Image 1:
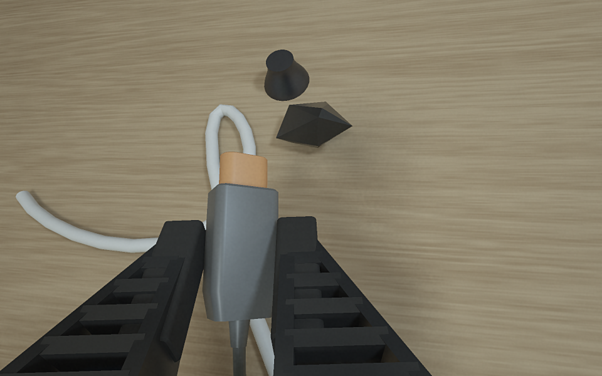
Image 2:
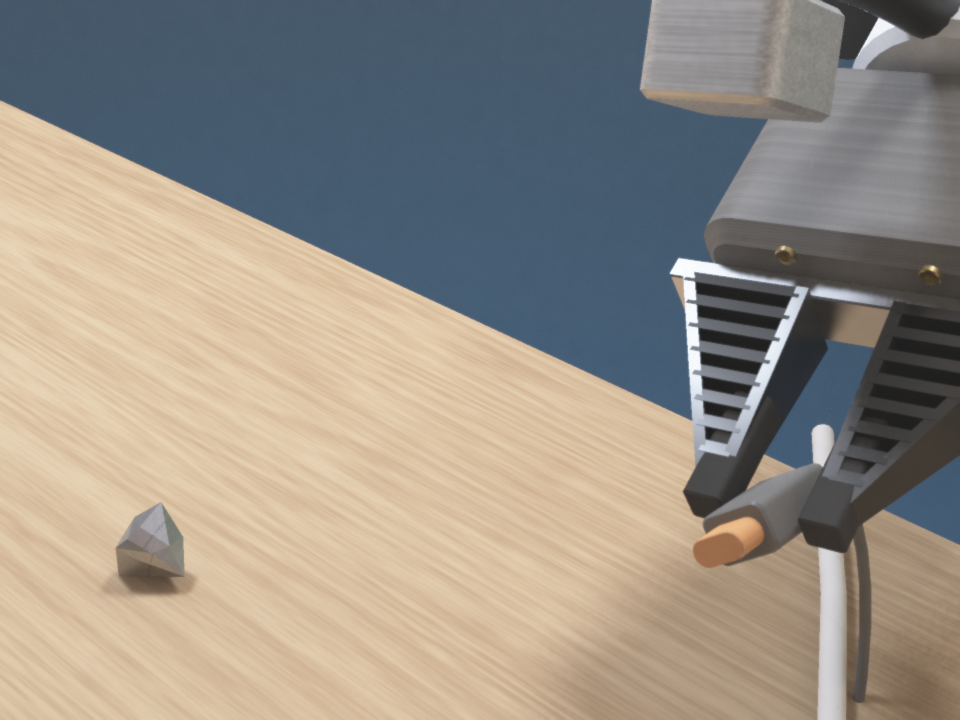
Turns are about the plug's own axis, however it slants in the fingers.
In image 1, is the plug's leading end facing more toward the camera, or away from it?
away
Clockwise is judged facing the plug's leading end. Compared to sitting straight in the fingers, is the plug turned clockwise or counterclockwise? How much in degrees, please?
30.0° counterclockwise
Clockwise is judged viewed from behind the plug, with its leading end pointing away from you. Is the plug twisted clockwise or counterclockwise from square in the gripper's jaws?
clockwise
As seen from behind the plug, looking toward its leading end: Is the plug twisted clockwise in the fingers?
yes
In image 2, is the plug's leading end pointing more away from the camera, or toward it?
toward
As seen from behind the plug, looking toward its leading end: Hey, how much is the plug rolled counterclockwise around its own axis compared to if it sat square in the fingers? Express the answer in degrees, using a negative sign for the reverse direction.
-30.0
